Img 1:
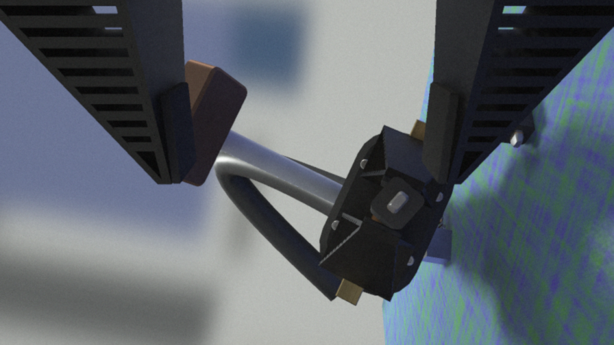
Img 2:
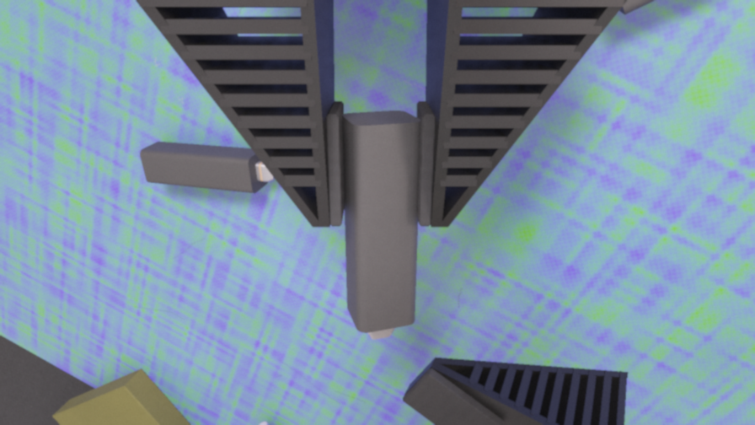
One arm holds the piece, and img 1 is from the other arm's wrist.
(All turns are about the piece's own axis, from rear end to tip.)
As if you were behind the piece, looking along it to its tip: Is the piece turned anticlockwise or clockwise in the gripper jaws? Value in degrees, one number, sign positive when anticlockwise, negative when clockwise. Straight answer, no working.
16.9
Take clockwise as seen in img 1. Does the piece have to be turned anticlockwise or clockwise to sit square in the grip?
anticlockwise
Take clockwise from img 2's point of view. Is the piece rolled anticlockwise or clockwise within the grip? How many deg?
anticlockwise, 16.9°
